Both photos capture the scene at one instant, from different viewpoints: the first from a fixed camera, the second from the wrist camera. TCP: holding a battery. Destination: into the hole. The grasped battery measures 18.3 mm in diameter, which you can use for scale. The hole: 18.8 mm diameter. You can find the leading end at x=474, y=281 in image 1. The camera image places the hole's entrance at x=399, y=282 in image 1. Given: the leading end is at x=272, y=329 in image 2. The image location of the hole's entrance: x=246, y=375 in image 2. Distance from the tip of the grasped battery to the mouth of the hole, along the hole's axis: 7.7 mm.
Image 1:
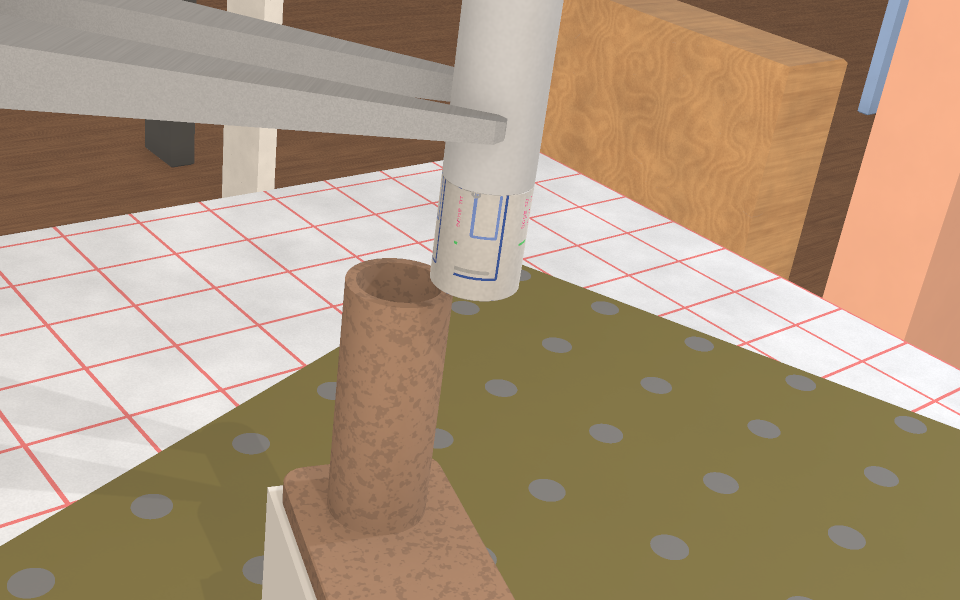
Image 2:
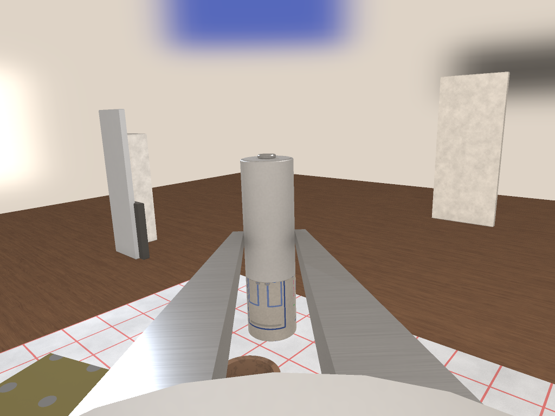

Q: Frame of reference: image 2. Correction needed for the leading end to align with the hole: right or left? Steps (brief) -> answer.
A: Leading end at x=272, y=329, hole at x=246, y=375
Gap along the axis ≈ 7.7 mm
Pushed straight in, it lands at x=272, y=347
Its miss has a component of 27.2 px right
Scale that way ≈ 2.75 px/mm
Offset = 27.2 / 2.75 = 9.9 mm
=> Left

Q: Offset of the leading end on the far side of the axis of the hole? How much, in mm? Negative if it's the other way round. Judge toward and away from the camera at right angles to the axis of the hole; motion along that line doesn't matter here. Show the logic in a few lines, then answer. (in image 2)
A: Image 2: leading end at x=272, y=329, hole at x=246, y=375
Image 1: leading end at x=474, y=281, hole at x=399, y=282
Let g be the gap along the axis, d the offset away from image 2's camera, and s the offset to the right in image 2
s ≈ 9.9 mm
In image 2 it looks 15.4 mm out along the axis: 0.82 g + 0.58 d - 0.02 s = 15.4
In image 1 it looks 15.1 mm across the axis (right is positive): 0.99 d - 0.1 s = 15.1
Solving: g = 7.5 mm, d = 16.3 mm
=> 16.3
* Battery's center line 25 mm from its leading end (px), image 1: x=489, y=167
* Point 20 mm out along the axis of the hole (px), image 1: x=408, y=196
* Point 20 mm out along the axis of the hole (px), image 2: x=244, y=322
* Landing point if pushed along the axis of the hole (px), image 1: x=469, y=314
